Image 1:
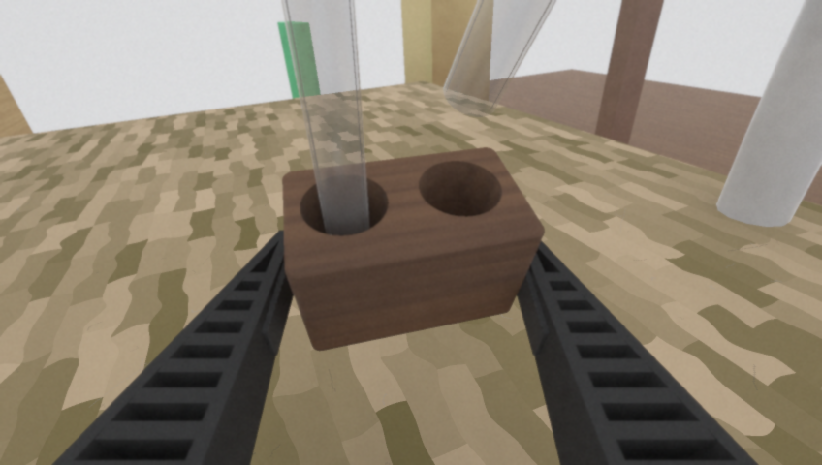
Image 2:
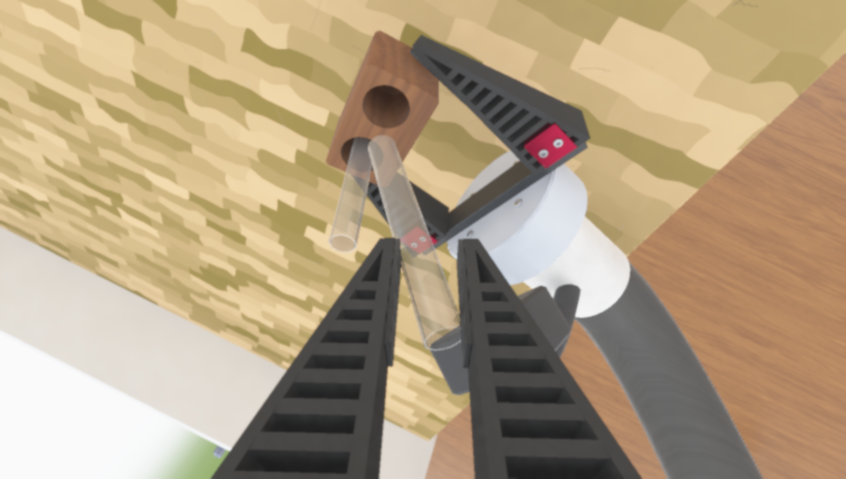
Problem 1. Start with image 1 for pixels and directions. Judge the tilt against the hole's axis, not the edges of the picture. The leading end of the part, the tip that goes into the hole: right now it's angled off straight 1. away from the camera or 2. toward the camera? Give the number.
1

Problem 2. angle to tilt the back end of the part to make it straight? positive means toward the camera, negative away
-9°

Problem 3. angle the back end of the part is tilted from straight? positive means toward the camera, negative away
+9°

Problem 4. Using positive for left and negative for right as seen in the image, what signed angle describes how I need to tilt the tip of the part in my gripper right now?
-14°

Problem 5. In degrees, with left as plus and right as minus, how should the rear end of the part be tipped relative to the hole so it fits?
+14°

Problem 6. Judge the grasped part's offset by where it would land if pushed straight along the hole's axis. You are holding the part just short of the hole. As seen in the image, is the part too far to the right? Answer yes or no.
No

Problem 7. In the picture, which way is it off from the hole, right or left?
left

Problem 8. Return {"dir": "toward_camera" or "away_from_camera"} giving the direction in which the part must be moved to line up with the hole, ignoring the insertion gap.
{"dir": "away_from_camera"}
